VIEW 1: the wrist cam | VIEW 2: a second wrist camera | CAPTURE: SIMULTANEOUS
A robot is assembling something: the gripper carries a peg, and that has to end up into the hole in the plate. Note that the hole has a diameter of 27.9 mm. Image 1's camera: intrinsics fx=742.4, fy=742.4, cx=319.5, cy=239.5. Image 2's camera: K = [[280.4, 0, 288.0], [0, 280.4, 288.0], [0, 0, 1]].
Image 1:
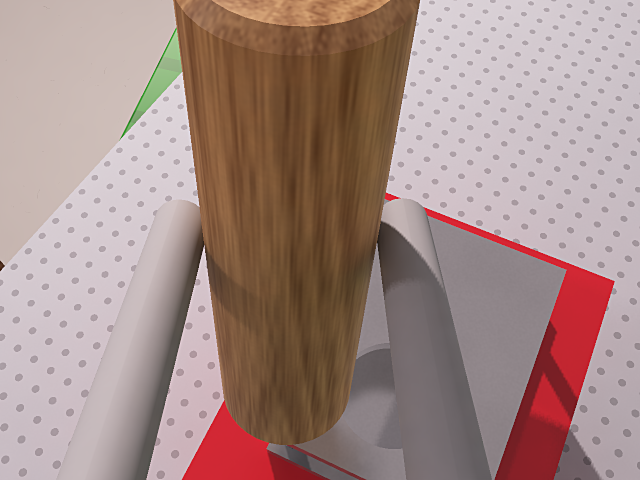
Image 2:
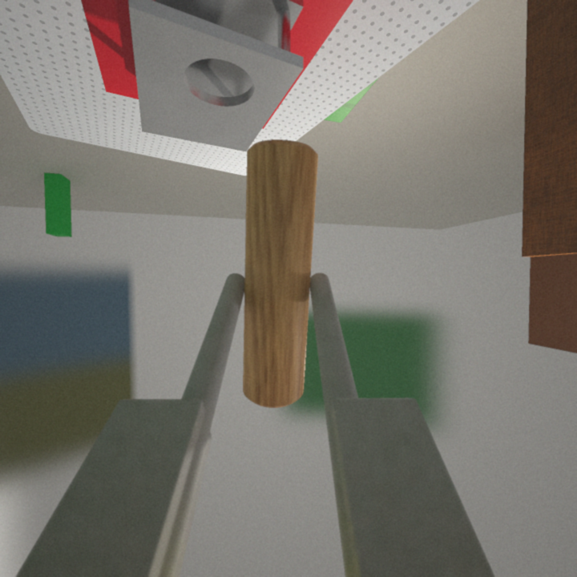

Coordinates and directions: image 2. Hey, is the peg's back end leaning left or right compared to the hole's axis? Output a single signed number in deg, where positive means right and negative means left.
-2
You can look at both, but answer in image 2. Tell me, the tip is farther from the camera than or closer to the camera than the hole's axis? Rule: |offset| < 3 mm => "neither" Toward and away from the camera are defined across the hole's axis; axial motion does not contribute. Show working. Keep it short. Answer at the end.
Image 2: tip at [282, 149], hole at [220, 85]
Image 1: tip at [286, 387], hole at [392, 394]
Let g be the gap along the axis, d the offset away from image 2's camera, and s the offset to the right in image 2
s ≈ 24.6 mm
In image 2 it looks 17.3 mm out along the axis: 0.83 g + 0.55 d - 0.06 s = 17.3
In image 1 it looks -5.4 mm out along the axis: 0.29 g + 0.94 d - 0.17 s = -5.4
Solving: g = 29.5 mm, d = -10.4 mm
So: Closer
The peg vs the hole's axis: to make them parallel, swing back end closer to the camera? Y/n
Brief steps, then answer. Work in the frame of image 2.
If it were straight, the peg would be seen about 65° from end-on
It's seen about 75° from end-on
Its back end leans 75 - 65 = 10° farther from the camera, so its tip points closer to the camera
So: Yes
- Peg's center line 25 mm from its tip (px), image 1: [288, 329]
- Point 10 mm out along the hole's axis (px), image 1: [395, 382]
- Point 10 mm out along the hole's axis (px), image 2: [220, 110]
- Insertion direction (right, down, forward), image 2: [-0.01, -1.00, -0.03]
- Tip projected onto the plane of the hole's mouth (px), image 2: [282, 72]
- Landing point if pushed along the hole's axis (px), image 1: [291, 421]
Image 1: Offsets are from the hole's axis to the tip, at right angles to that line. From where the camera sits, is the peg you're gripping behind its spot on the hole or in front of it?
In front
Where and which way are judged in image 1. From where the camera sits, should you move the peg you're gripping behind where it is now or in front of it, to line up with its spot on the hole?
Behind
